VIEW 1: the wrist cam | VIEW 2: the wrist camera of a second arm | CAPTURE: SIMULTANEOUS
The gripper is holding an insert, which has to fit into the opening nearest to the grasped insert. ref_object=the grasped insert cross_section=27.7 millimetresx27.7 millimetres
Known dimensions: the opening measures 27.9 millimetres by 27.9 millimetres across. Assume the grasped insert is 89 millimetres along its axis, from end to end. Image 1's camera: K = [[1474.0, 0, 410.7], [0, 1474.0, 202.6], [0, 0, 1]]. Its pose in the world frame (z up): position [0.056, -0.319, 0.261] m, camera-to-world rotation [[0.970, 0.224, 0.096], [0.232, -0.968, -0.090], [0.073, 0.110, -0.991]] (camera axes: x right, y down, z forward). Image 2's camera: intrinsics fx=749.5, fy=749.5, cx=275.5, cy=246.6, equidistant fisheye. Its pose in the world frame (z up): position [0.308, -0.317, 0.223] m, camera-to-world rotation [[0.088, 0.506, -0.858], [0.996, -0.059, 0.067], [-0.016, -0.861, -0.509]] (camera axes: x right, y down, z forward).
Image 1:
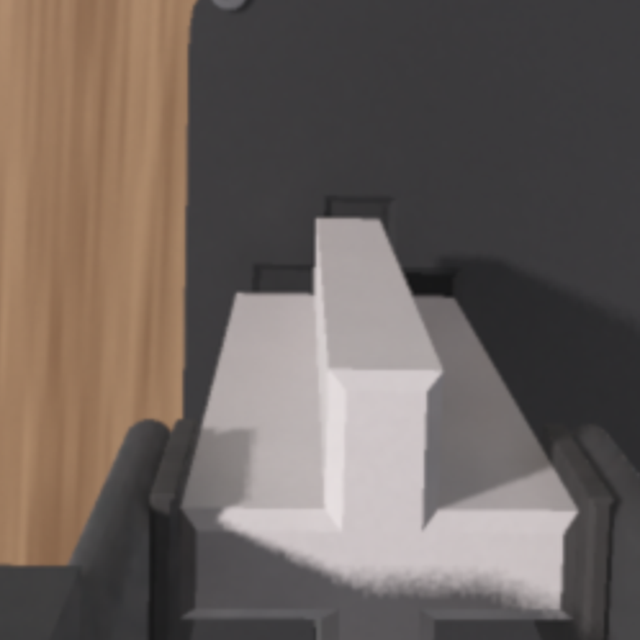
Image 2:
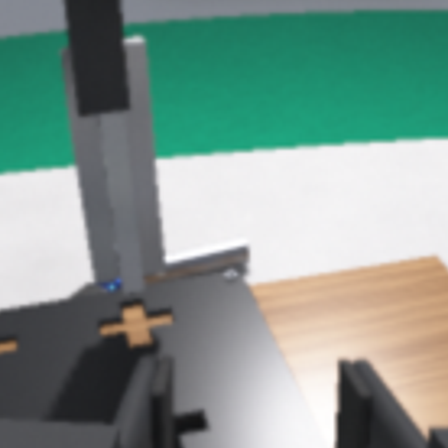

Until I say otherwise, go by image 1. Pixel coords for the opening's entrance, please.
[358, 301]
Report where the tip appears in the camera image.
[344, 324]
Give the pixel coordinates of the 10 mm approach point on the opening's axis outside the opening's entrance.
[360, 314]
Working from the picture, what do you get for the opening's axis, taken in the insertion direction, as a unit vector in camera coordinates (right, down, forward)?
[-0.07, -0.11, 0.99]
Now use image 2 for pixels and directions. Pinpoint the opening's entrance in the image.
[135, 320]
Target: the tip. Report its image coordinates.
[129, 275]
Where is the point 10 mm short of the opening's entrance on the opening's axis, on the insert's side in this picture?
[132, 299]
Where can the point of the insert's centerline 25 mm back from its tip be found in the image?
[121, 216]
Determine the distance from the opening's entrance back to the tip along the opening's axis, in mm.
19.4
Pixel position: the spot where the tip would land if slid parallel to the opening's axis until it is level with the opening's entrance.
[135, 317]
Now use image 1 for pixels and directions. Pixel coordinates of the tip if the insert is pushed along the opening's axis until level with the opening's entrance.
[340, 298]
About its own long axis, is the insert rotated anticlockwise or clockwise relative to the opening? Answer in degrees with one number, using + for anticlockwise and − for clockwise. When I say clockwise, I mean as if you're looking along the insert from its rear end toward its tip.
0
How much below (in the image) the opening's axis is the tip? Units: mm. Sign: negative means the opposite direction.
-0.5
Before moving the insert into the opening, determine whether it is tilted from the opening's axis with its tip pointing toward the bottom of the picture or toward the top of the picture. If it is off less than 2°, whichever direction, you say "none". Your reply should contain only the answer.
none
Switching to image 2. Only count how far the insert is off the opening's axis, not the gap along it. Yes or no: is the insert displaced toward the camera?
No
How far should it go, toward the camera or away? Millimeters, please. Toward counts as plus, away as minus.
+2.5 mm
